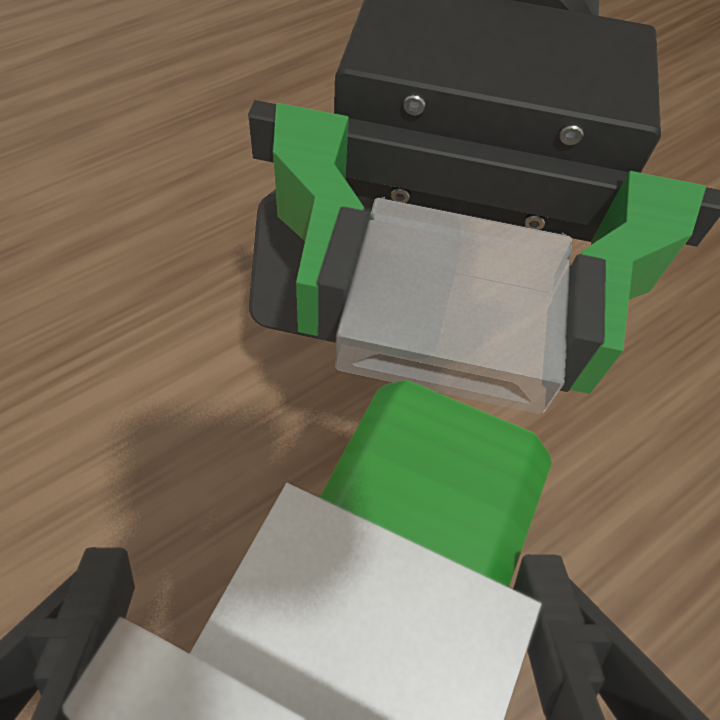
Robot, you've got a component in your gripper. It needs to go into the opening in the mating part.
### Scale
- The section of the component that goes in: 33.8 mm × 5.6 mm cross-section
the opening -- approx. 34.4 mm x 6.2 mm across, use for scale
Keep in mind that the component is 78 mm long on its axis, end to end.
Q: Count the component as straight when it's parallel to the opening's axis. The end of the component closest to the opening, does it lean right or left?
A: It leans right.
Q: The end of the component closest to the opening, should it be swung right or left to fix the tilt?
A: It should be swung left.
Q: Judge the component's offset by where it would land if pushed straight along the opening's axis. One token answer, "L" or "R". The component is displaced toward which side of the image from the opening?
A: R
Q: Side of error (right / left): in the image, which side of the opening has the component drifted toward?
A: Right
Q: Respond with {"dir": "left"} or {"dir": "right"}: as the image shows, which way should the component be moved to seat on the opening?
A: {"dir": "left"}
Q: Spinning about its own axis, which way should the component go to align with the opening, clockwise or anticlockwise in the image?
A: It should go clockwise.
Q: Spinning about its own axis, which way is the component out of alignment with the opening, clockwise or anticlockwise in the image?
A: It's out anticlockwise.
